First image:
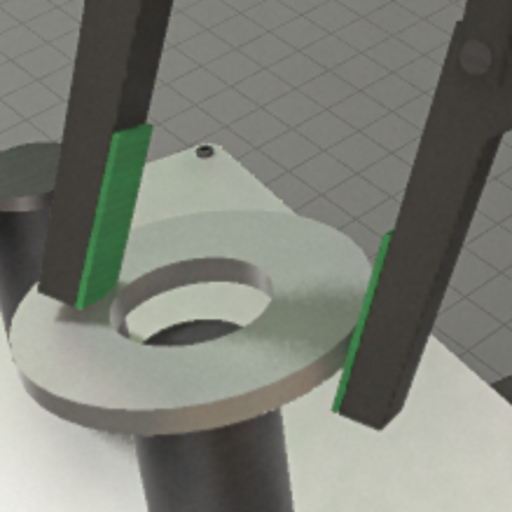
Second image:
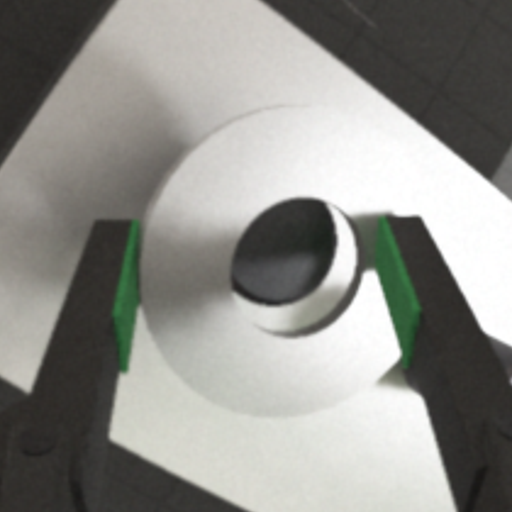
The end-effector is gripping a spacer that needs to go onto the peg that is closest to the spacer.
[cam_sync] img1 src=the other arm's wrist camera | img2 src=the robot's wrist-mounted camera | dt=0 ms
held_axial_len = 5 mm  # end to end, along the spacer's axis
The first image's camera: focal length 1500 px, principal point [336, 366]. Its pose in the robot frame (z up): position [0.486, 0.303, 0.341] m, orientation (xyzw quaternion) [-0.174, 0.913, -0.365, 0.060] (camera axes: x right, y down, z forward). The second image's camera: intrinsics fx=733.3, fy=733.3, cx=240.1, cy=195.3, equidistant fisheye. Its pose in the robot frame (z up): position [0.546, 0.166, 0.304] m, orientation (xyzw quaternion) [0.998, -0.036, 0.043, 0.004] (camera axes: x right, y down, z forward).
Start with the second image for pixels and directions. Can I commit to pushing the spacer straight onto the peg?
No. Swing the spacer's back end 4.4 deg left, pivoting on its leading end. Move the spacer 0.001 m left and 0.002 m up in the image. Then push it straight on.
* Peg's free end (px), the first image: [196, 357]
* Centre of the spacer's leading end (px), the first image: [196, 325]
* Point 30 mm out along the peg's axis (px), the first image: [170, 197]
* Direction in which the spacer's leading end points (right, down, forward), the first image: [0.13, 0.82, 0.56]
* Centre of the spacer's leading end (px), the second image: [291, 263]
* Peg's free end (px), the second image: [280, 245]
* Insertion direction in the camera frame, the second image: [-0.23, -0.11, 0.97]
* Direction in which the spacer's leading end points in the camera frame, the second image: [-0.30, -0.13, 0.94]
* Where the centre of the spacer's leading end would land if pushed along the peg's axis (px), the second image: [283, 258]
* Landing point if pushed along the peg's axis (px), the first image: [200, 348]
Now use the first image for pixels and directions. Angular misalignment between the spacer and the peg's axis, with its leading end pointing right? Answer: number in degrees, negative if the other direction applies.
2.6
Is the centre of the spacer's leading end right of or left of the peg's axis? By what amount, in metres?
Right, 0.001 m
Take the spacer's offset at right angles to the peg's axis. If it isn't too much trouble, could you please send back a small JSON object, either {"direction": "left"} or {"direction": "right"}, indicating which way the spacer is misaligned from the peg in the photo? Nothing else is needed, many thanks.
{"direction": "right"}
